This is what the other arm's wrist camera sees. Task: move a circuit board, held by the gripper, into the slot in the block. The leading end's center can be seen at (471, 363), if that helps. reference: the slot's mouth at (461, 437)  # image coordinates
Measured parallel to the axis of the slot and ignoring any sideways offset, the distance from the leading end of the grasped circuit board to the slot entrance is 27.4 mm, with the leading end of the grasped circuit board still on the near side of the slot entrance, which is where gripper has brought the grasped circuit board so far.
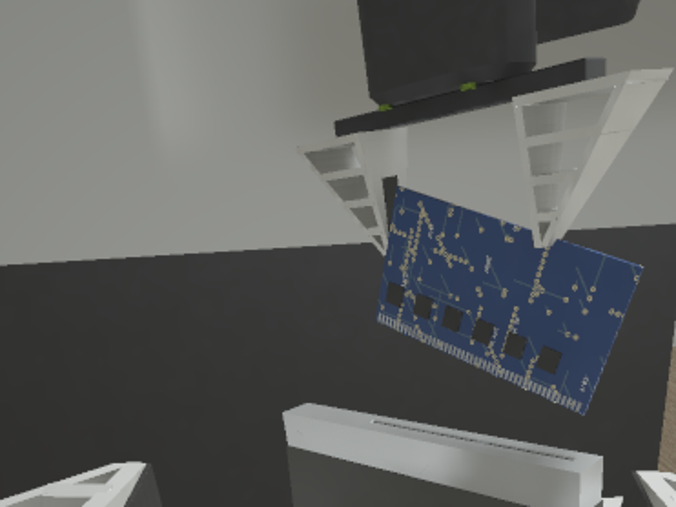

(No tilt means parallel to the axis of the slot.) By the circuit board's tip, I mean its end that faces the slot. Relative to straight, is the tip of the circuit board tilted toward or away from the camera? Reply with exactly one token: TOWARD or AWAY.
AWAY

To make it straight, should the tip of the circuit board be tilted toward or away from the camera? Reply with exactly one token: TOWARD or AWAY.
TOWARD

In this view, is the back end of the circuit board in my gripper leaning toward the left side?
No

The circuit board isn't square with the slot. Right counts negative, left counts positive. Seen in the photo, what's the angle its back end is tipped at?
-16°

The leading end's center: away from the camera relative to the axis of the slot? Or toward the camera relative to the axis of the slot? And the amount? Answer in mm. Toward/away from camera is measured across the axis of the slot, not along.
Away, 7.6 mm

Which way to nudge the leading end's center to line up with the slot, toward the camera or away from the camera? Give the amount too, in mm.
Toward, 7.6 mm

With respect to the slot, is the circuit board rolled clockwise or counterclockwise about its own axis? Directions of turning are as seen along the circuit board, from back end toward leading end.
Counterclockwise

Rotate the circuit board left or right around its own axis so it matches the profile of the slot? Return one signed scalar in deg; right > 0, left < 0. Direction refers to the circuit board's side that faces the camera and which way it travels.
-4

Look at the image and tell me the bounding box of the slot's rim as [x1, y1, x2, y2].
[374, 420, 569, 458]

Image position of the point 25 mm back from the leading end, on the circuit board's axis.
(488, 301)

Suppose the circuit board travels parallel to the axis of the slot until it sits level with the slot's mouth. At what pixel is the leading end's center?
(474, 430)
